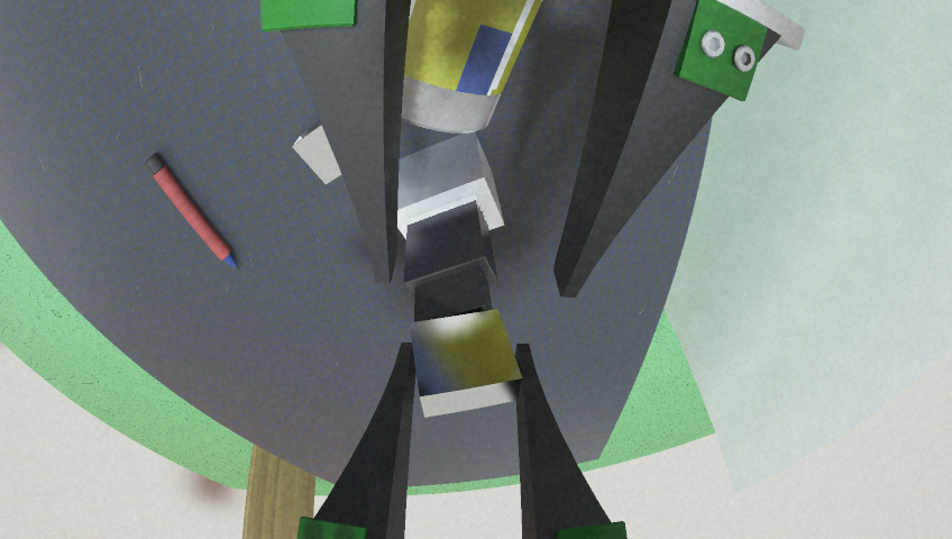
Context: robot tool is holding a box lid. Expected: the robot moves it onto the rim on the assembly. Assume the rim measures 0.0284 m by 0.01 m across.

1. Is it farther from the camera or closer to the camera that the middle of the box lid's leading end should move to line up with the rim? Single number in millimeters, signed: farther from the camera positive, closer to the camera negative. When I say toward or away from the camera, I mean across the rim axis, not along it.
0.2
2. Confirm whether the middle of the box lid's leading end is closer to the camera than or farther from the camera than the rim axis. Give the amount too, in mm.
0.2 mm closer
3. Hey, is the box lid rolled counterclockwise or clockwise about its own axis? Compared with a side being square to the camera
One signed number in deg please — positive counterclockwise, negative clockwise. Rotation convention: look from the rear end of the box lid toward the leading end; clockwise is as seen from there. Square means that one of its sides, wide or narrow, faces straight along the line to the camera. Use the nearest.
-6
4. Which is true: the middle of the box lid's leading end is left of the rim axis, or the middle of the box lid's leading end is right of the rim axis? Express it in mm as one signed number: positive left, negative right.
-0.2
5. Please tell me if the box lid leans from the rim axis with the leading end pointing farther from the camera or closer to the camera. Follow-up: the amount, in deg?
6° farther
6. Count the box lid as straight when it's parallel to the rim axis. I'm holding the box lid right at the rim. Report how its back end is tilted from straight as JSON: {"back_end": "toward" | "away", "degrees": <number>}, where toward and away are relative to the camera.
{"back_end": "toward", "degrees": 6}
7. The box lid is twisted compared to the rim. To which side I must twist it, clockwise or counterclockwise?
Counterclockwise
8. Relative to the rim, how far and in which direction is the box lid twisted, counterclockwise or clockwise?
It's twisted 21° clockwise.
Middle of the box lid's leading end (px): (454, 327)
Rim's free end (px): (453, 322)
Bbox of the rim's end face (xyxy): [414, 304, 493, 338]
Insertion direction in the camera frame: [-0.09, -0.72, 0.69]
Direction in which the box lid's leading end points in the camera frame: [-0.21, -0.63, 0.74]
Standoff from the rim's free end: 2.7 mm
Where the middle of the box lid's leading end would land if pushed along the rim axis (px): (454, 322)
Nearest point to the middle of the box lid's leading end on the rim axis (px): (454, 328)
